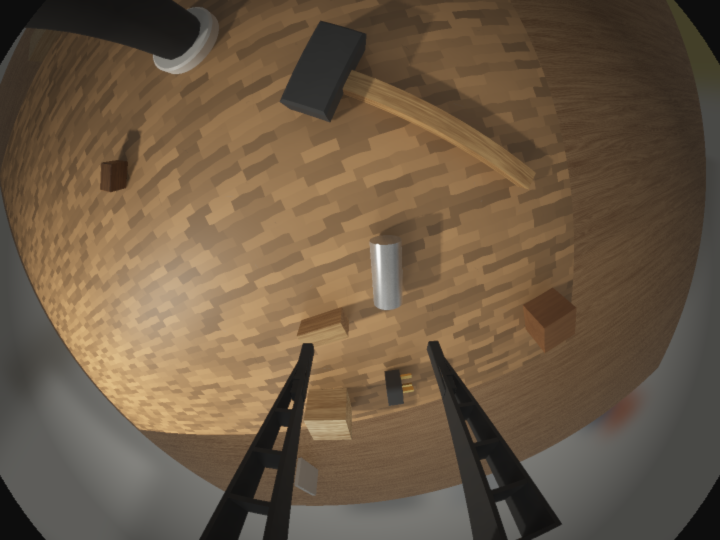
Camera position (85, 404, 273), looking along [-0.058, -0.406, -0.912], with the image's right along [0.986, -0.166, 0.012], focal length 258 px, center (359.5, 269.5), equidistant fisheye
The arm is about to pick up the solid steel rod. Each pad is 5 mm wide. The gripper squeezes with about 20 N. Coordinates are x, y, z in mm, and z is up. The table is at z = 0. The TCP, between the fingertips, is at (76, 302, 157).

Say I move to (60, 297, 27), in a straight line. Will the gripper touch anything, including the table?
Yes.

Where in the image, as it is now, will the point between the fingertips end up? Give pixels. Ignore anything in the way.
(351, 269)

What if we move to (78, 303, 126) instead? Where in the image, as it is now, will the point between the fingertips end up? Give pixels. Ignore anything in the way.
(372, 316)

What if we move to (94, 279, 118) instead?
(396, 331)

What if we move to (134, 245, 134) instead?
(451, 367)

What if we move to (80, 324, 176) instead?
(374, 337)

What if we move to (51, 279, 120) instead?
(341, 341)

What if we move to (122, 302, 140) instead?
(439, 318)

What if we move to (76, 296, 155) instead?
(372, 352)
